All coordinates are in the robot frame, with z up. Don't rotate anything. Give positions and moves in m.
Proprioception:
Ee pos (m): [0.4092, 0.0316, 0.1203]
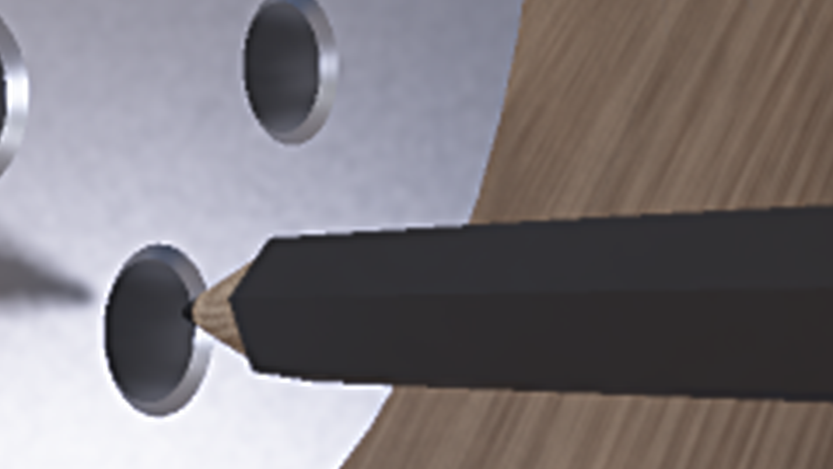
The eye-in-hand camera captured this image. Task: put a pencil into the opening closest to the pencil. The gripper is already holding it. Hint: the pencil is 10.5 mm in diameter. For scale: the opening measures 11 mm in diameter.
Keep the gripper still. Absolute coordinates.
[0.4092, 0.0316, 0.1203]
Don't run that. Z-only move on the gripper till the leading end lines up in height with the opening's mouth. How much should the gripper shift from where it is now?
[0.0000, 0.0000, -0.0051]
